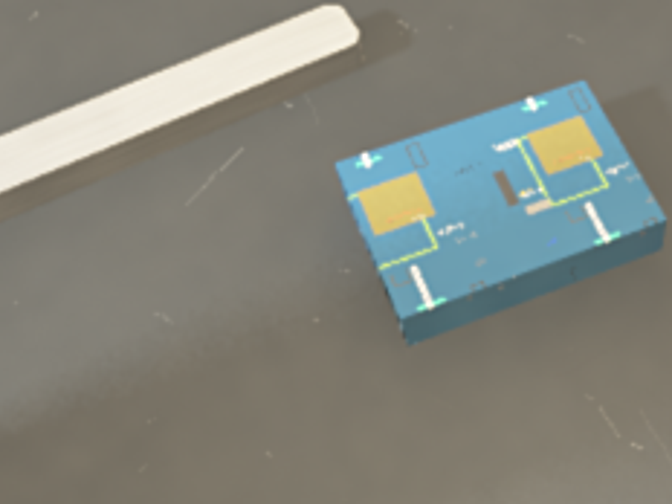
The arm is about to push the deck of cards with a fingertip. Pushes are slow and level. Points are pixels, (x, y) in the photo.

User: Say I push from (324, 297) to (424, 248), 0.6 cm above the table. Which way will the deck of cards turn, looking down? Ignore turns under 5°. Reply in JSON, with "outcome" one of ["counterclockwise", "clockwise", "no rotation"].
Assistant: {"outcome": "no rotation"}
